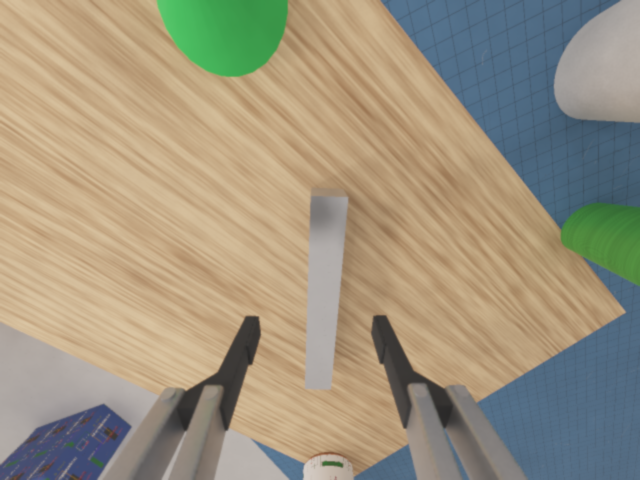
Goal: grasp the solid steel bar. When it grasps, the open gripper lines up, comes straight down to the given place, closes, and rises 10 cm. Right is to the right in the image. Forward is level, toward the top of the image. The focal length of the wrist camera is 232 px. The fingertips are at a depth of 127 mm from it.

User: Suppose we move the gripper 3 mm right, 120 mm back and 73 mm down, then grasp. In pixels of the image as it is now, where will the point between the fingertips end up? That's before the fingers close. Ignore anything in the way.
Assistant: (319, 365)

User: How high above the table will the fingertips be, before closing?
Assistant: 8 mm

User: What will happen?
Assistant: It swings in the fingers, since they grip too far from its center of mass.
